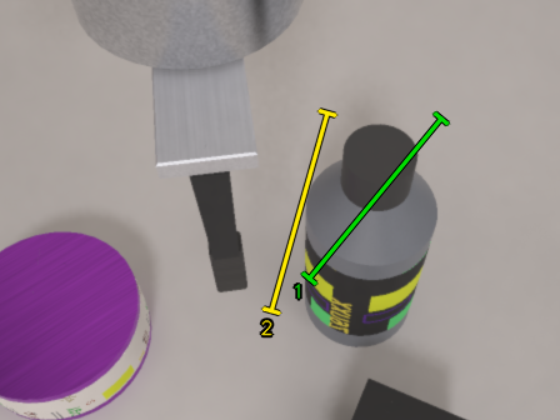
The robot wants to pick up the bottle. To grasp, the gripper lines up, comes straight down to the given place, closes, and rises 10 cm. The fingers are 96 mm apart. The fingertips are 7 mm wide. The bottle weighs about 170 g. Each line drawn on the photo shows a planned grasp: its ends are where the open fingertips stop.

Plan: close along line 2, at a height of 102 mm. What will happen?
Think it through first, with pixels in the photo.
Open fingertips: [271, 310] and [327, 113]
Way in: clear.
Between the pads: nothing. They close 7 mm to the side of it.
Answer: The fingers miss it, and close on air.
